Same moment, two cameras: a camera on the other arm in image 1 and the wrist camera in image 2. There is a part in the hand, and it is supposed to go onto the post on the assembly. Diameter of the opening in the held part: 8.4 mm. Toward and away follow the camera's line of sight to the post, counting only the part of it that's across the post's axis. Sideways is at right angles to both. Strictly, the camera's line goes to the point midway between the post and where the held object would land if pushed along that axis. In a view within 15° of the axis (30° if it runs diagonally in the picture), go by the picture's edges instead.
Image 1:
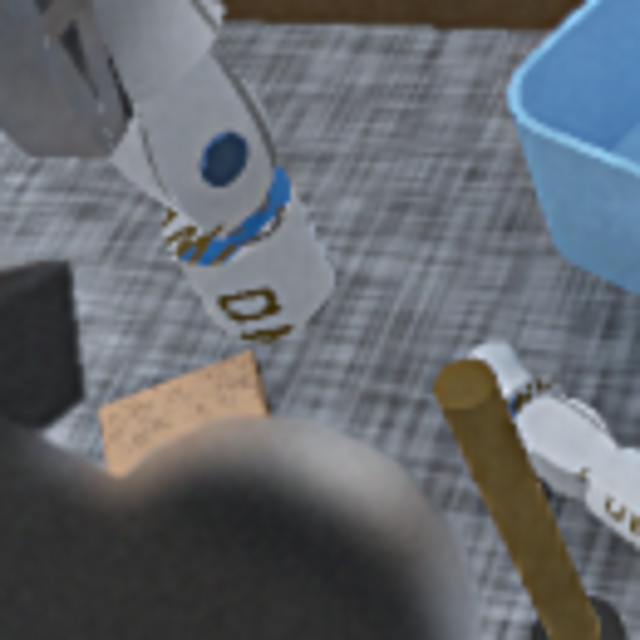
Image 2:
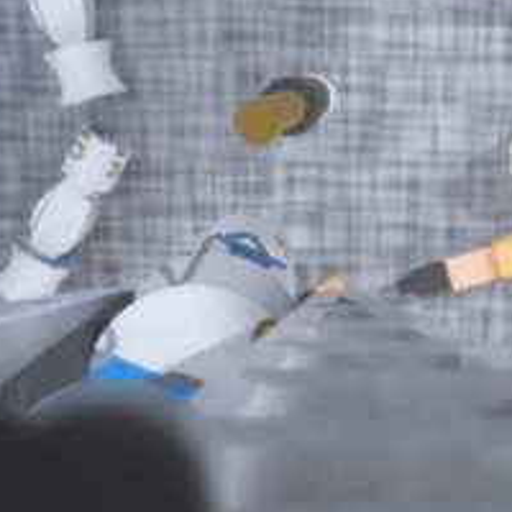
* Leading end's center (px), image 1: (274, 291)
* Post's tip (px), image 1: (464, 383)
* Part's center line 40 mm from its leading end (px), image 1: (146, 66)
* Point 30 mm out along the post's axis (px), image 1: (395, 219)
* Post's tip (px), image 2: (256, 121)
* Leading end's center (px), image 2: (242, 262)
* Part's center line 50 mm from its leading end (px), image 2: (208, 355)
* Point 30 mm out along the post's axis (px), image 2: (230, 133)
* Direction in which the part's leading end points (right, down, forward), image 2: [-0.11, -0.20, 0.97]
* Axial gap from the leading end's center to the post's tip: 13.6 mm
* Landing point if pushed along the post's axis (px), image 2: (252, 246)
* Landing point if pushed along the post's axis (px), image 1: (308, 359)
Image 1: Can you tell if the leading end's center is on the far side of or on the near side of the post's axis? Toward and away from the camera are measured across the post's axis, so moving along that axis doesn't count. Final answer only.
Far side
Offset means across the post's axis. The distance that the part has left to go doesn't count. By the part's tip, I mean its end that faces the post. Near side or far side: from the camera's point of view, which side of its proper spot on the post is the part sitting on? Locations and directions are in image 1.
Far side
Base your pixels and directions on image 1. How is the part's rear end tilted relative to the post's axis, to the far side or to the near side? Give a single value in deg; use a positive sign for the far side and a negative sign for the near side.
-3
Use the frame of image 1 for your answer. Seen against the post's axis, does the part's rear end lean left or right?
Left
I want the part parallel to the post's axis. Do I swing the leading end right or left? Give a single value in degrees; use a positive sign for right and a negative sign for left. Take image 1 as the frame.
-2
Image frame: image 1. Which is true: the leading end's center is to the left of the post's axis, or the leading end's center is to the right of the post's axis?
Left
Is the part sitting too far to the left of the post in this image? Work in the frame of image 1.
Yes
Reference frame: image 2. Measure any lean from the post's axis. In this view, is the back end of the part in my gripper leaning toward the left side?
No
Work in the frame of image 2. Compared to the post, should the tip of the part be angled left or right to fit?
Right.
